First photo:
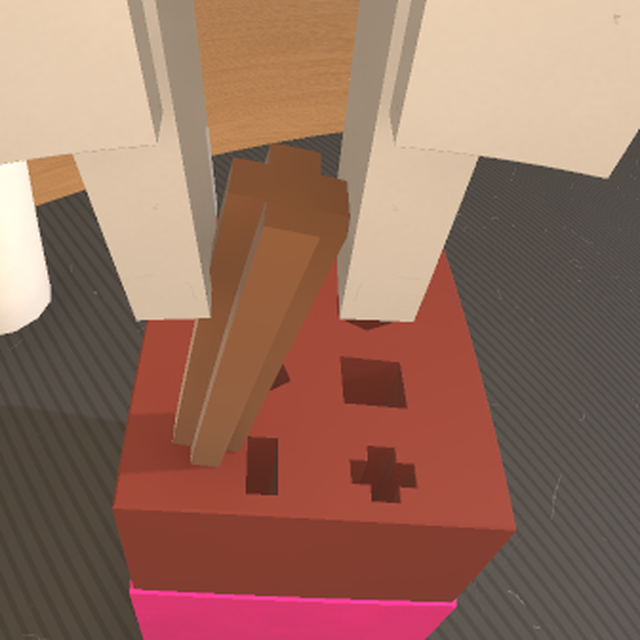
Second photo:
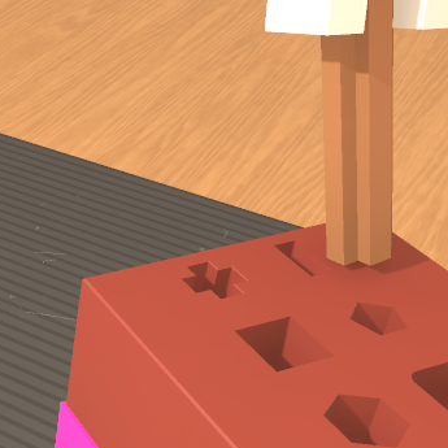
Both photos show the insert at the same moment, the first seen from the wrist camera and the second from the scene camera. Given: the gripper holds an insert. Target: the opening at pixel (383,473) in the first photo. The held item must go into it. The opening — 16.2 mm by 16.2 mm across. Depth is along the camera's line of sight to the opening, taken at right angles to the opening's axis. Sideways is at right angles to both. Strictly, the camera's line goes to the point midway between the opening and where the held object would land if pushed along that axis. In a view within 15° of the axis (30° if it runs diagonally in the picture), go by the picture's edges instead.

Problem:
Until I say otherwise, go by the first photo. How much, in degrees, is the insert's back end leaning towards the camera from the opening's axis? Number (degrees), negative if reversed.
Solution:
12
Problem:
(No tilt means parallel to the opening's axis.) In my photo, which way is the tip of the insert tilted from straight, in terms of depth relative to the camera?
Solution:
Away from the camera
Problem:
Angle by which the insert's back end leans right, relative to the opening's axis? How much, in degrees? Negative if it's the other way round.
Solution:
10
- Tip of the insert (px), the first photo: [207, 434]
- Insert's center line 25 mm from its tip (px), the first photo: [223, 386]
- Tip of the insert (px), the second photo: [359, 252]
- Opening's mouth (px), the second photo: [214, 279]
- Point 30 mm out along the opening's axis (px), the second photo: [236, 183]
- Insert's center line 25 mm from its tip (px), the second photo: [358, 168]
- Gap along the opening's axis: 3 mm
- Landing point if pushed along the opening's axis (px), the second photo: [356, 260]
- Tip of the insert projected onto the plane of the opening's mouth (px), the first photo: [207, 440]
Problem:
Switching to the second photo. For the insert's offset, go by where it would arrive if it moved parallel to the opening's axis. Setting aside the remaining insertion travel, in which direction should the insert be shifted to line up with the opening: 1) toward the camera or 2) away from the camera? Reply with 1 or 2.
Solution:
1
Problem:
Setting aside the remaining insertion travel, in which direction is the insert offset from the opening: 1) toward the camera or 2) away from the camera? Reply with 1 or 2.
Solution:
2
